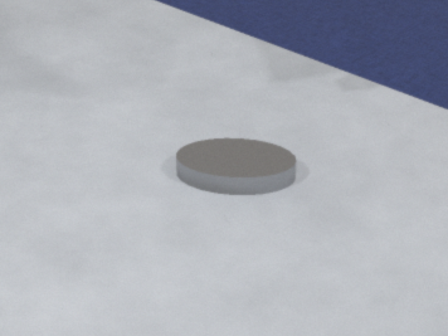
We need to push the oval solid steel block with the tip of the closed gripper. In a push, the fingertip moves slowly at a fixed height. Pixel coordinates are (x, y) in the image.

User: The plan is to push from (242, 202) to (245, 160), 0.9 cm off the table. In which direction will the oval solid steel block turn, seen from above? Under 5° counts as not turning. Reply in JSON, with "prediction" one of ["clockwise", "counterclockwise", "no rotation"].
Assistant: {"prediction": "counterclockwise"}
